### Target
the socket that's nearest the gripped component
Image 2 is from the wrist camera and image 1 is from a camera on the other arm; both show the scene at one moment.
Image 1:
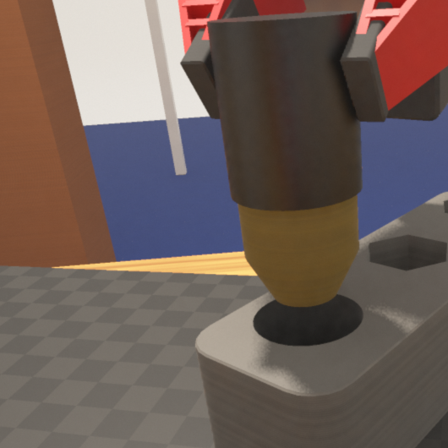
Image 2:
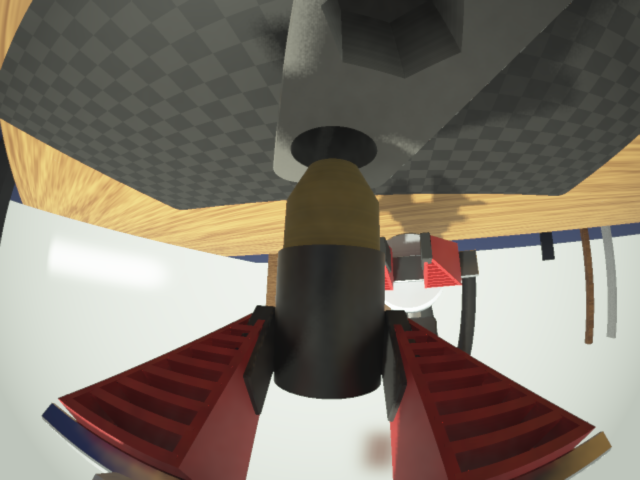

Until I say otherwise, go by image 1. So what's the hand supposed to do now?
It's lined up and straight, so push it straight in.
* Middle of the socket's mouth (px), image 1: (308, 316)
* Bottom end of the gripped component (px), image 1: (305, 291)
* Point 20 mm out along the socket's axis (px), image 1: (302, 253)
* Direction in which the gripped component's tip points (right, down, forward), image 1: [0.06, 0.89, 0.46]
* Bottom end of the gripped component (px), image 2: (333, 171)
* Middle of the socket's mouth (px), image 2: (333, 152)
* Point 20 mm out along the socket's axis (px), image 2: (332, 201)
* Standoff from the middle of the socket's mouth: 0.0082 m
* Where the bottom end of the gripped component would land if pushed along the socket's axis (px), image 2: (333, 152)
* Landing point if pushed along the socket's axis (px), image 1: (307, 316)
